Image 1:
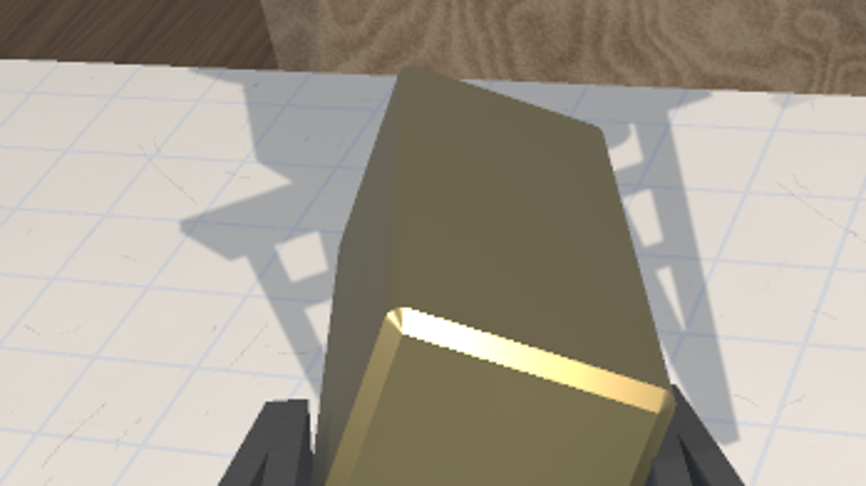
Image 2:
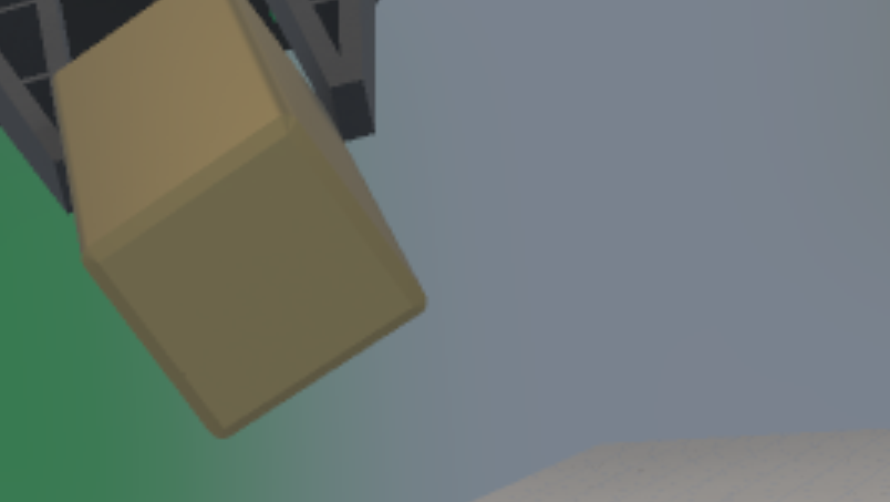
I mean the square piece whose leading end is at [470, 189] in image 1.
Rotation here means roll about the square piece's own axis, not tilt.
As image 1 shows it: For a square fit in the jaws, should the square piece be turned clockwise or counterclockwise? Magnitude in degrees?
counterclockwise, 21°

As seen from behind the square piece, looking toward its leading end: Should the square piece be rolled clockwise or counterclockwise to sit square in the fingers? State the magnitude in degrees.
counterclockwise, 21°

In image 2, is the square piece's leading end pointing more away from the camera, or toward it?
toward

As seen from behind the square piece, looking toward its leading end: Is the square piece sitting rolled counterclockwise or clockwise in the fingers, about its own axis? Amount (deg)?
clockwise, 21°
